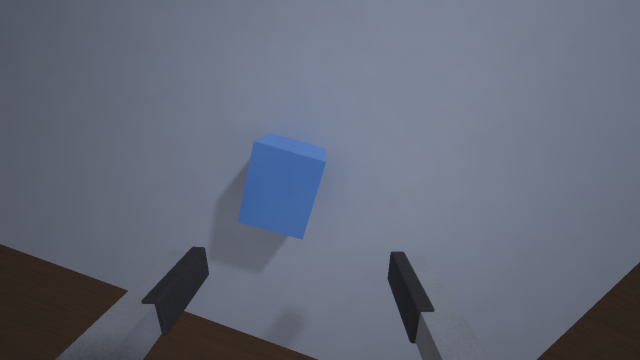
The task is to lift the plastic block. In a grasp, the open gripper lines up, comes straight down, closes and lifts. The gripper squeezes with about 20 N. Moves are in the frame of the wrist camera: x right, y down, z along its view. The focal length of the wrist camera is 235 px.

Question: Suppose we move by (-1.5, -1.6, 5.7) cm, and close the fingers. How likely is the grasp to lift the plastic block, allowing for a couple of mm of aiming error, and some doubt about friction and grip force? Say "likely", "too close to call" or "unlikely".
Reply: too close to call

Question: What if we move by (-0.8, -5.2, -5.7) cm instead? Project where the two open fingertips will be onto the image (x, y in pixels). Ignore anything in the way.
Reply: (65, 131) and (422, 136)

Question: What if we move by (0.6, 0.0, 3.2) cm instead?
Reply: (241, 243) and (382, 246)

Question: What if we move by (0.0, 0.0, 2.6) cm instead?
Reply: (228, 246) and (376, 249)

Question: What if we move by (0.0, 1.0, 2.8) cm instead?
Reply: (229, 261) and (375, 264)

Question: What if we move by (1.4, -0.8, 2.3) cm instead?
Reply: (249, 233) and (400, 237)

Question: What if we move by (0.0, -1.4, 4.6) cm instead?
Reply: (239, 218) and (369, 220)

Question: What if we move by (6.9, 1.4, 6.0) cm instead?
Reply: (337, 251) and (458, 254)
